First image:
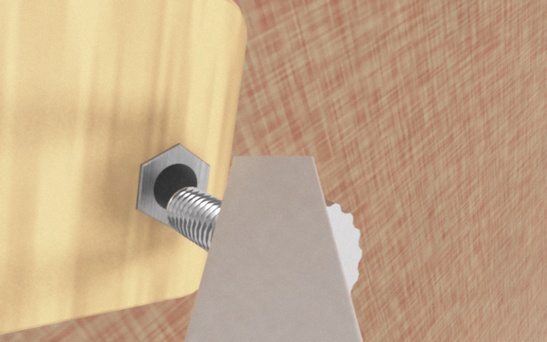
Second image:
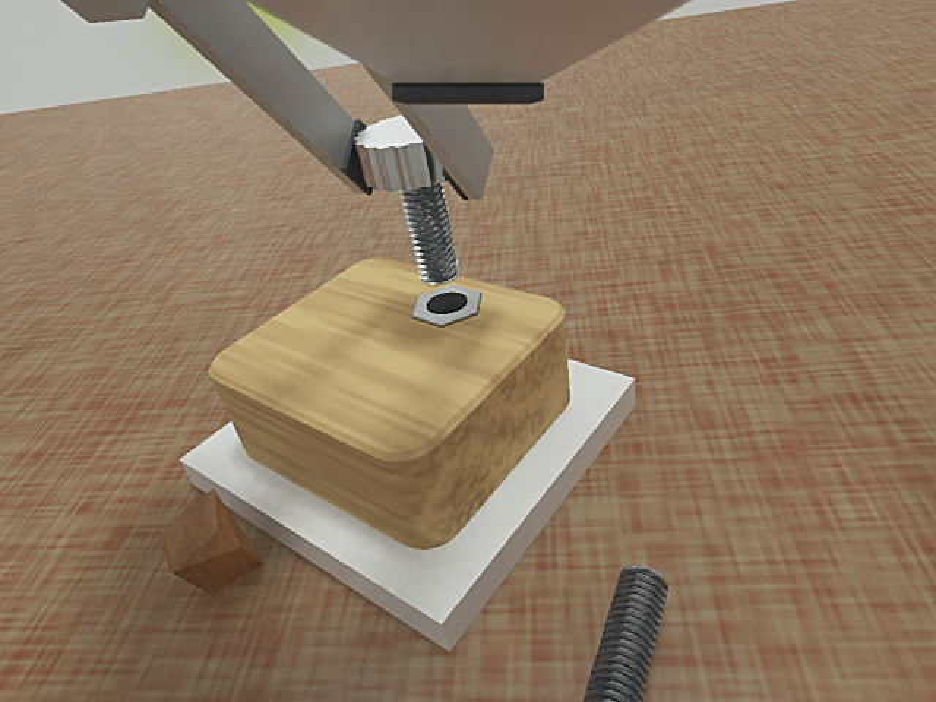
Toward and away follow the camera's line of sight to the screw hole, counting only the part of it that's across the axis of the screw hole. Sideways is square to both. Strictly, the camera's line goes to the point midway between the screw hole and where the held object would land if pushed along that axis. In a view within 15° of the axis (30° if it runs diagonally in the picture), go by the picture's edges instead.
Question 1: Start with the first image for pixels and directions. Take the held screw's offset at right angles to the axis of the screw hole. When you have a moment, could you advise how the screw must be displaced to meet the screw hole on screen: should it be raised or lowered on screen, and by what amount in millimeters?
Raised, 3 mm
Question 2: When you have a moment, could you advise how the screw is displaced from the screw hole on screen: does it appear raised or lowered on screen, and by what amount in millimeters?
Lowered, 3 mm
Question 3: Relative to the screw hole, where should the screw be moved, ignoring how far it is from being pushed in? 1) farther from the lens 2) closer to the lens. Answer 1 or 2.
1
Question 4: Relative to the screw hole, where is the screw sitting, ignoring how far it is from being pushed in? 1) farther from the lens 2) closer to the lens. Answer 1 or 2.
2
